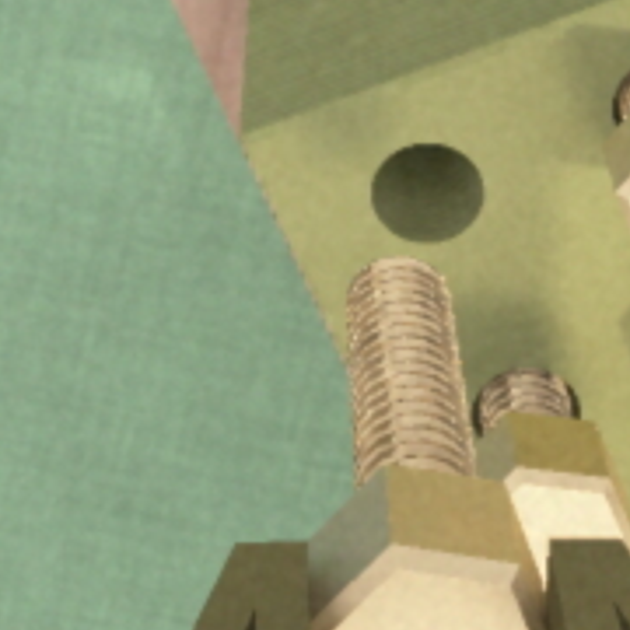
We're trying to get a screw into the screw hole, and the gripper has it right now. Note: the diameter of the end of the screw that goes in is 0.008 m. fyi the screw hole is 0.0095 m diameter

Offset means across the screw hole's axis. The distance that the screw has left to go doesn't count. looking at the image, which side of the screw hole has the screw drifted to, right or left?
left
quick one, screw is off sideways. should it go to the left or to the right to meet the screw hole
to the right
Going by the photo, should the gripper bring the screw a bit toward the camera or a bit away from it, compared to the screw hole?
A bit away from the camera, 1 mm.
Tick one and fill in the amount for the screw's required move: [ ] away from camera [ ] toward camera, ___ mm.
Away from camera, 1 mm
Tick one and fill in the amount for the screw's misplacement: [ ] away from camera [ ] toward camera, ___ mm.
Toward camera, 1 mm
